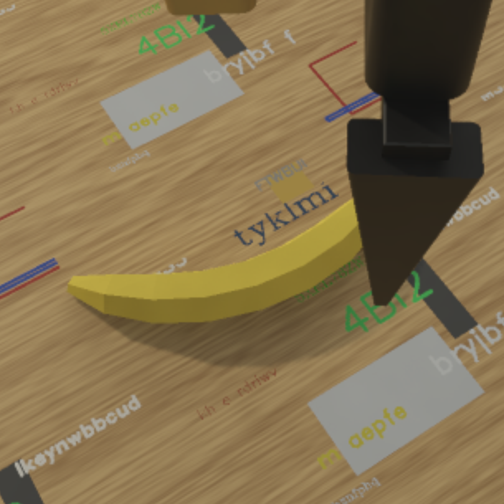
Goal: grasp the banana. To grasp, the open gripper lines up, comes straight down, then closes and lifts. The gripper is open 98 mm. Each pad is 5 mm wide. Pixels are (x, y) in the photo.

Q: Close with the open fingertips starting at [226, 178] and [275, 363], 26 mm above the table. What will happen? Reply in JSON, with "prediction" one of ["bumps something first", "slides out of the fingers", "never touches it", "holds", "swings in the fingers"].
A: {"prediction": "never touches it"}
